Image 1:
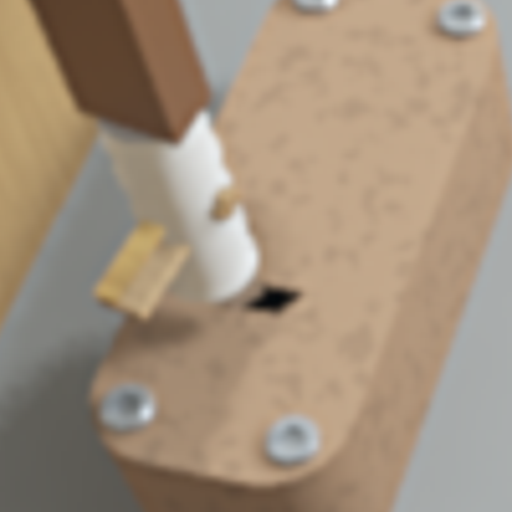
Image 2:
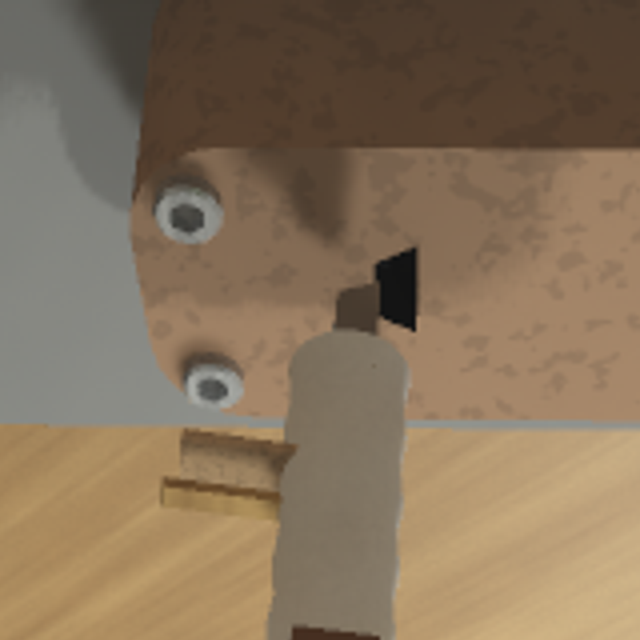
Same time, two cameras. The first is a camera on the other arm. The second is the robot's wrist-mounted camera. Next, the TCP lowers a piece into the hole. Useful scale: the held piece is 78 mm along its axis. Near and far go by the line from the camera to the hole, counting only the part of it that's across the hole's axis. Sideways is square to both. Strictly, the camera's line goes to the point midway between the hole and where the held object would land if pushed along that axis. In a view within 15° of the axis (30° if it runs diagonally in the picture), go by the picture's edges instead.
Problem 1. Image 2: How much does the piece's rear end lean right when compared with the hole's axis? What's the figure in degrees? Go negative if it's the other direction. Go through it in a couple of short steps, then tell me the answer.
Tip at [353, 317]
30 mm back along its center line: [332, 607]
If it were straight, that would be at [342, 599]
The difference has a component of 10.0 px left
At about 12.61 px/mm, that's 10.0 / 12.61 = 0.8 mm
Its rear end leans asin(0.8 / 30) = 2° that way, so its tip points right
Answer: -2
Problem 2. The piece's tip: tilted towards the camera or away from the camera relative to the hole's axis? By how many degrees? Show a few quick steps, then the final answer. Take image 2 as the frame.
Tip at [353, 317]
30 mm back along its center line: [332, 607]
If it were straight, that would be at [342, 599]
The difference has a component of 8.8 px away from the camera
At about 7.76 px/mm, that's 8.8 / 7.76 = 1.1 mm
Its rear end leans asin(1.1 / 30) = 2° that way, so its tip points towards the camera
Answer: 2 degrees towards
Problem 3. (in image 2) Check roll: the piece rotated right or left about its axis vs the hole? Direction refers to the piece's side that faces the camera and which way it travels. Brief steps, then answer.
Across its tip, its midline runs from [333, 314] to [373, 320]
Matched to the hole, that would run from [333, 316] to [373, 317]
So it's rolled about 9° right
Answer: right
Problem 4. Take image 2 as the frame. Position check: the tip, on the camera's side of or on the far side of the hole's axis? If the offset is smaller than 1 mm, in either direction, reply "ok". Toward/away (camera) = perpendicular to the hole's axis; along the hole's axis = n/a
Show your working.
Image 2: tip at [353, 317], hole at [396, 290]
Image 1: tip at [219, 292], hole at [260, 297]
Let g be the gap along the axis, d the offset away from image 2's camera, and s the offset to the right in image 2
s ≈ -3.7 mm
In image 2 it looks 2.3 mm out along the axis: 0.68 g + 0.73 d + 0.01 s = 2.3
In image 1 it looks 2.2 mm out along the axis: 0.58 g - 0.52 d + 0.62 s = 2.2
Solving: g = 5.8 mm, d = -2.2 mm
Answer: camera's side
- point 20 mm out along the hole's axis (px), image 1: [221, 197]
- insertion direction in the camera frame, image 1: [0.03, 0.58, 0.81]
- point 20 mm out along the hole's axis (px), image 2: [391, 464]
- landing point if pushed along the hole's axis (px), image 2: [355, 268]
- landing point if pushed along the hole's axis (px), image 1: [230, 319]
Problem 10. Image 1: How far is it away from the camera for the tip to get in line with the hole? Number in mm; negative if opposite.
1.3
